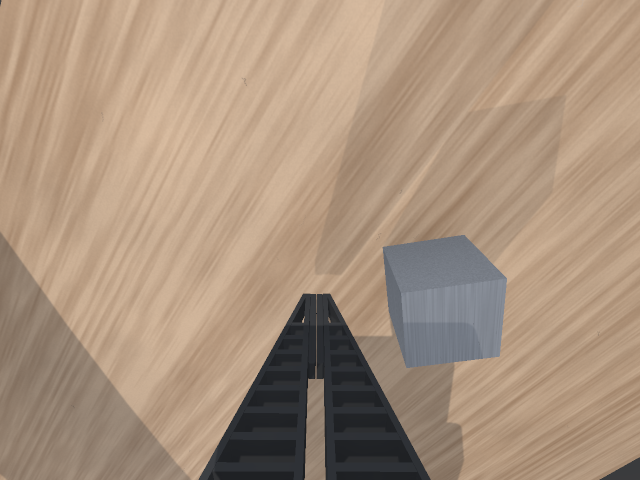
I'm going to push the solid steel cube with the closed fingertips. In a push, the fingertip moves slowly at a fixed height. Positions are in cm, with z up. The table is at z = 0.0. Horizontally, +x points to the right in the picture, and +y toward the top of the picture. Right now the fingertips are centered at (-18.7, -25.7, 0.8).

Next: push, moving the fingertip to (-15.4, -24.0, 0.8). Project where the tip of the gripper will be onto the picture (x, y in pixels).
(399, 265)

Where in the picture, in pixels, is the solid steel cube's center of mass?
(436, 297)

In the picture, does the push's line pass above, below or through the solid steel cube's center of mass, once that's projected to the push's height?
Above it

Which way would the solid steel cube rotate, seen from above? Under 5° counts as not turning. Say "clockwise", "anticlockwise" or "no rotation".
clockwise
